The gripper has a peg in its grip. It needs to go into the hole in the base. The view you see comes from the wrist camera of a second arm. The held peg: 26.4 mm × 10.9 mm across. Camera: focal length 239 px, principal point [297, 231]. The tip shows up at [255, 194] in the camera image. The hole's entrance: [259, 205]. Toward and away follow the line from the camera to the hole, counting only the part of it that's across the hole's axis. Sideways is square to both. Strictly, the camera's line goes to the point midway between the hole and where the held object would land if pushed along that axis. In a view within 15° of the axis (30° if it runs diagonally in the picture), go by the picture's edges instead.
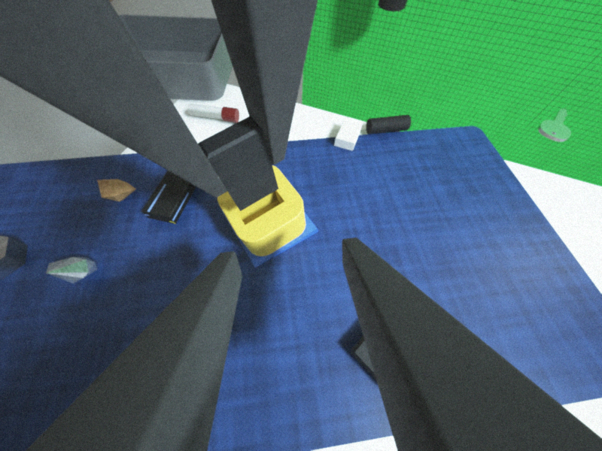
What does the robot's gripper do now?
It's lined up and straight, so guide it straight in.

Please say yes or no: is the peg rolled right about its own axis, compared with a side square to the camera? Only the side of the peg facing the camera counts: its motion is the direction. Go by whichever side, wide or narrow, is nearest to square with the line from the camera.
yes

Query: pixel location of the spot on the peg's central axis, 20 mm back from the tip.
[246, 173]

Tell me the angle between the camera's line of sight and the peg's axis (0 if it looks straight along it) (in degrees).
36.2

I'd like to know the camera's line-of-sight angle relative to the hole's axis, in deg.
33.6

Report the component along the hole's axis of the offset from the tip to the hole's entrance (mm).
11.4

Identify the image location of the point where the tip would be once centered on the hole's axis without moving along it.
[255, 195]

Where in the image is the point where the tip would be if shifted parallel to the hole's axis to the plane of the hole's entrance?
[260, 204]
